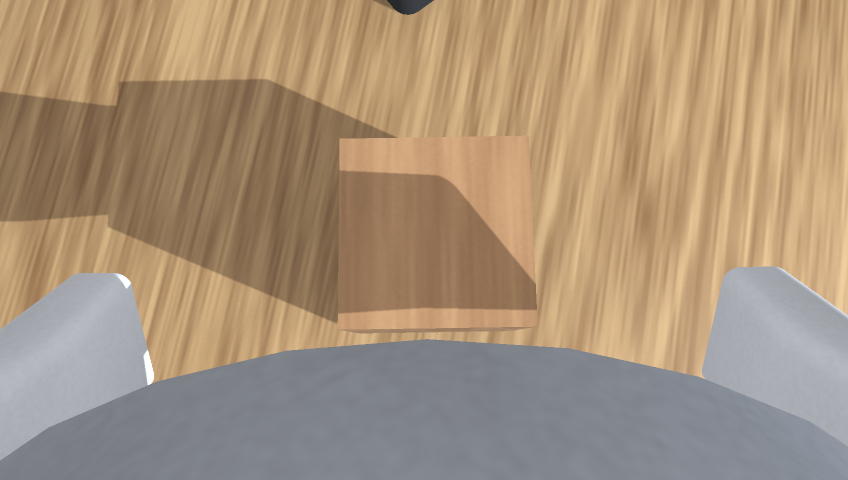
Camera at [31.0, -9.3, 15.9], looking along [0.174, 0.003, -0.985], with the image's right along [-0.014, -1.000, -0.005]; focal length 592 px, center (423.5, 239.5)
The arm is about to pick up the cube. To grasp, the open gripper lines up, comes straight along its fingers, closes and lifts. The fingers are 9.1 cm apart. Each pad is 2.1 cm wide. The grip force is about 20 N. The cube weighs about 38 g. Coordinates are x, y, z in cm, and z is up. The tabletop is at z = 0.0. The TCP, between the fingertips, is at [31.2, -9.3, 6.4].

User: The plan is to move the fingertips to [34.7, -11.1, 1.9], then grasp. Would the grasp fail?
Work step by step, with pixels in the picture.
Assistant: Open fingertips: [310, 190] and [684, 186]
Their height above the table: 1.9 cm
Way in: clear.
The fingers overlap it by 3.3 cm from their tips.
Width at the pads: 4.0 cm
Once gripped, the pads press on it head-on.
Weight: about 38 g
Center of mass: [434, 245]
The pads can hold that.
Answer: No.

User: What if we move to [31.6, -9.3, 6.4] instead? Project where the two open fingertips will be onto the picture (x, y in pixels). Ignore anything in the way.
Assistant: [145, 306] and [709, 300]

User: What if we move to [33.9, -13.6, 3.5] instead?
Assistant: [410, 205] and [833, 201]

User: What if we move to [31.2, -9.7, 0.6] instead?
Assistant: [262, 336] and [618, 333]
